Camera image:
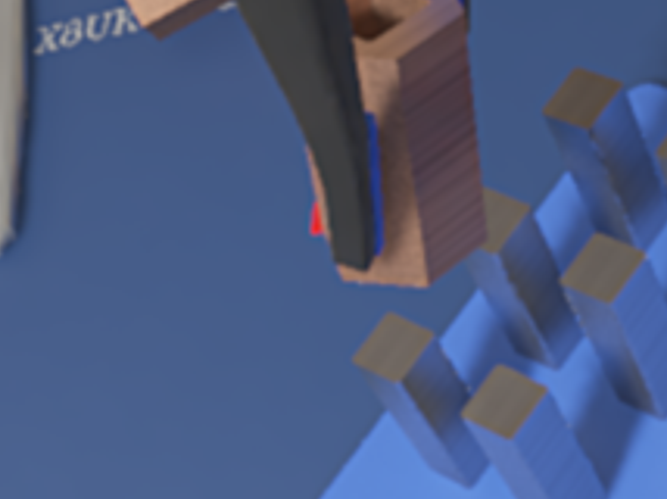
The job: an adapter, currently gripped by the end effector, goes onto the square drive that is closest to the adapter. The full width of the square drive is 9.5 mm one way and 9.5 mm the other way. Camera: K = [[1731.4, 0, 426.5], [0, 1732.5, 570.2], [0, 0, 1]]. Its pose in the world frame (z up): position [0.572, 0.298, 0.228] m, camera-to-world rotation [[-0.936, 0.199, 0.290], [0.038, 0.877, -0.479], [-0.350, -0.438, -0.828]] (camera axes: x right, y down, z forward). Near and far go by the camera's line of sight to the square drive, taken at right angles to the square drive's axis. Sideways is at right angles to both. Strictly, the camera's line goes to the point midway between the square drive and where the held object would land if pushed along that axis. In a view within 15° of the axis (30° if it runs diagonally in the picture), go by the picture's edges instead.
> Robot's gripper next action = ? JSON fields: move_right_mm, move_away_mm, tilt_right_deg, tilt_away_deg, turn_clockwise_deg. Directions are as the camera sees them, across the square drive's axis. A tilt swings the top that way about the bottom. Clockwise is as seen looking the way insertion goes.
{"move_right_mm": 0.0, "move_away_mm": -6.2, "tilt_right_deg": -18, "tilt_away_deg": -6, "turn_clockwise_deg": -3}
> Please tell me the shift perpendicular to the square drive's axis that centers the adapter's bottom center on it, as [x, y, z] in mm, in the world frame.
[-2.3, 5.7, 0.0]
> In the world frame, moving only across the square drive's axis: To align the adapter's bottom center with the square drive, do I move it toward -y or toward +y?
+y
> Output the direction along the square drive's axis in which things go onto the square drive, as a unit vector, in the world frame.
[0.00, 0.00, -1.00]
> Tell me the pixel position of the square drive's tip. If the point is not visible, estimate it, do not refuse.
(504, 401)
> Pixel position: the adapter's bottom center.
(404, 236)
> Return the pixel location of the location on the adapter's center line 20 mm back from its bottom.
(384, 100)
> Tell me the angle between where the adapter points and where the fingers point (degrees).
23
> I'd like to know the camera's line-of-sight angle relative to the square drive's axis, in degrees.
37
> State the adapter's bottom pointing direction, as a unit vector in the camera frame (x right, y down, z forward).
[0.11, 0.64, 0.76]
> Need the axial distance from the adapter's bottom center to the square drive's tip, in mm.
31.9
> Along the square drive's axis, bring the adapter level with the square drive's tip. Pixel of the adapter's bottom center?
(486, 371)
